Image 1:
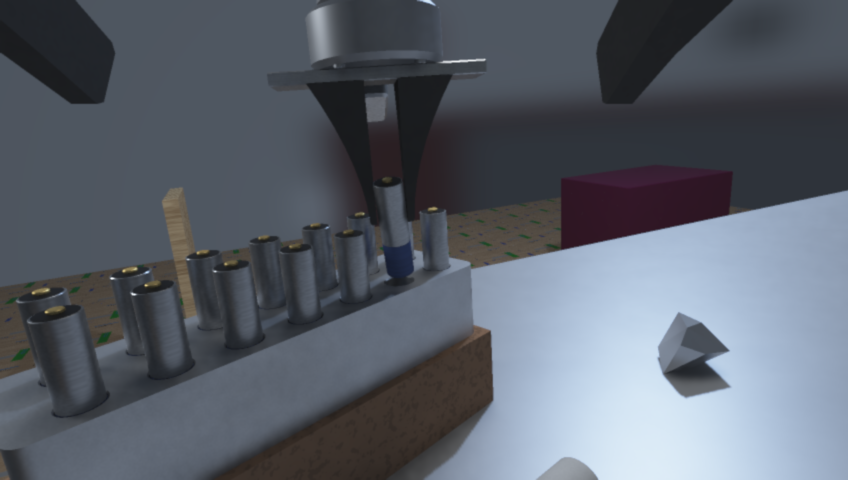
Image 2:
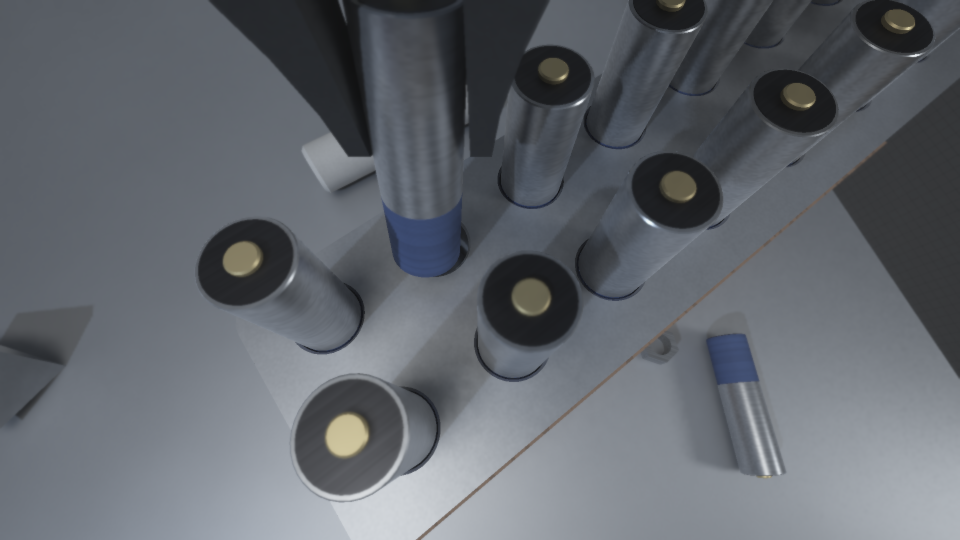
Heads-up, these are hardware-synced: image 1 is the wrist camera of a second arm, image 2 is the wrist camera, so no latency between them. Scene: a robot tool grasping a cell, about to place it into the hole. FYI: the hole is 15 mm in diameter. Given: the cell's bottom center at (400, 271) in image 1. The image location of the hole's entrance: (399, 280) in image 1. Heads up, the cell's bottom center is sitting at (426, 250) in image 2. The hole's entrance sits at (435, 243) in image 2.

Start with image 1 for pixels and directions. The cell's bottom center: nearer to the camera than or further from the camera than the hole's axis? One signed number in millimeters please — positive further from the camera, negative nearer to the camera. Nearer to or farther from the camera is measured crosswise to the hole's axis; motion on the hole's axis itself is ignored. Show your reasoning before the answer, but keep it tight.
Image 1: bottom at (400, 271), hole at (399, 280)
Image 2: bottom at (426, 250), hole at (435, 243)
Let g be the gap along the axis, d the offset away from image 1's camera, and s the offset to the right in image 1
s ≈ 1.1 mm
In image 1 it looks 4.9 mm out along the axis: 0.94 g + 0.33 d = 4.9
In image 2 it looks -0.9 mm out along the axis: 0.42 g - 0.86 d + 0.29 s = -0.9
Solving: g = 4.0 mm, d = 3.4 mm
Answer: 3.4
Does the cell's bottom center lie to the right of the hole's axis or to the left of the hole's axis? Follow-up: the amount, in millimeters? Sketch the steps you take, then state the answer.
Bottom at (400, 271), hole at (399, 280)
Gap along the axis ≈ 4.0 mm
Pushed straight in, it lands at (401, 278)
Its miss has a component of 2.2 px to the right
Scale that way ≈ 1.93 px/mm
Offset = 2.2 / 1.93 = 1.1 mm
Answer: Right, 1.1 mm
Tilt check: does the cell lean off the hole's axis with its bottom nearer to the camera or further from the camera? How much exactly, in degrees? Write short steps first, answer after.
If it were straight, the cell would be seen about 72° from end-on
It's seen about 59° from end-on
Its tail end leans 72 - 59 = 13° nearer to the camera, so its bottom points further from the camera
Answer: Further, 13 deg
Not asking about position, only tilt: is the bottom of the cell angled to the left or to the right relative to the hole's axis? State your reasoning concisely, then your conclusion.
Bottom at (400, 271)
50 mm back along its center line: (387, 181)
If it were straight, that would be at (392, 175)
The difference has a component of 5.3 px to the left
At about 2.07 px/mm, that's 5.3 / 2.07 = 2.6 mm
Its tail end leans asin(2.6 / 50) = 3° that way, so its bottom points to the right
Answer: Right
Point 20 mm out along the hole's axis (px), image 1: (396, 243)
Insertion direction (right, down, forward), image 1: [0.07, 0.96, 0.25]
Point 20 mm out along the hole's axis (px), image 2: (423, 197)
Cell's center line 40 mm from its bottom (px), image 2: (412, 70)
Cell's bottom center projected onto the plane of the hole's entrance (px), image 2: (428, 257)
